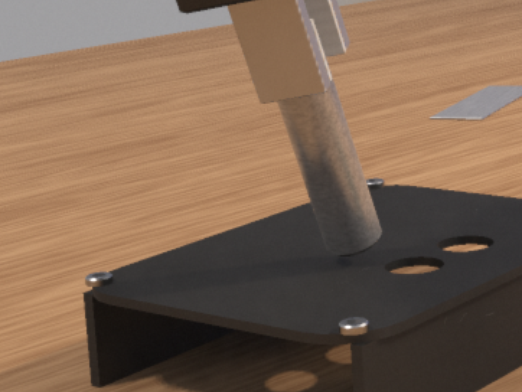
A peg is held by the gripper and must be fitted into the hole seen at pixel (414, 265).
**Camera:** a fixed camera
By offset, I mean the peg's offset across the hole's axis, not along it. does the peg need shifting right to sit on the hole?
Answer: yes
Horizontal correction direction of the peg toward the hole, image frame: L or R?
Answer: R
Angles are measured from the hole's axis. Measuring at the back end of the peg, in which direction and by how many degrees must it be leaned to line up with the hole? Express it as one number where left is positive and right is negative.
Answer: -13°
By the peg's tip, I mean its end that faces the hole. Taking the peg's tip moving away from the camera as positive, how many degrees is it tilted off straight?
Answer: 13°
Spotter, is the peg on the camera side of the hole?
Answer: No
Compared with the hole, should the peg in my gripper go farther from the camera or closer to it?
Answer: It should go closer to the camera.
